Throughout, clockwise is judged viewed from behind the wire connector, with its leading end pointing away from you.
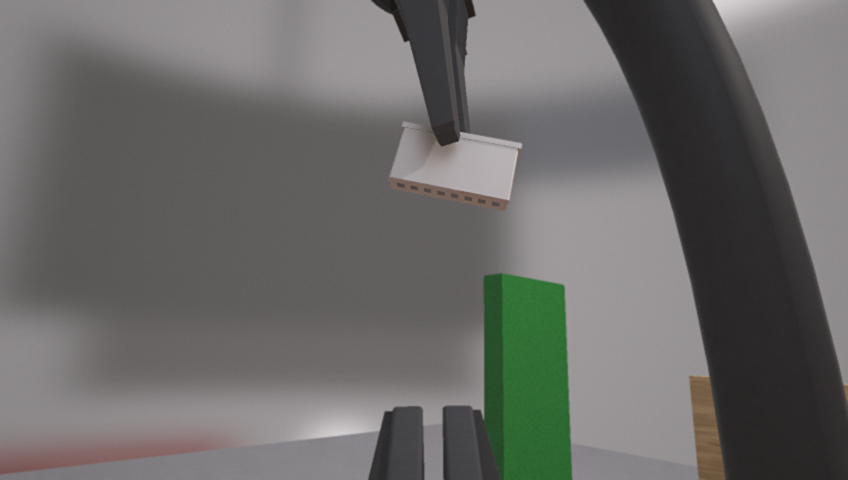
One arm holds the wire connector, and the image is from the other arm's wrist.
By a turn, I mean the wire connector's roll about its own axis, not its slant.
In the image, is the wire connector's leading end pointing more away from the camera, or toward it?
toward
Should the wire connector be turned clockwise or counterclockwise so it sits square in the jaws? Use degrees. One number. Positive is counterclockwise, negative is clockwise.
-20
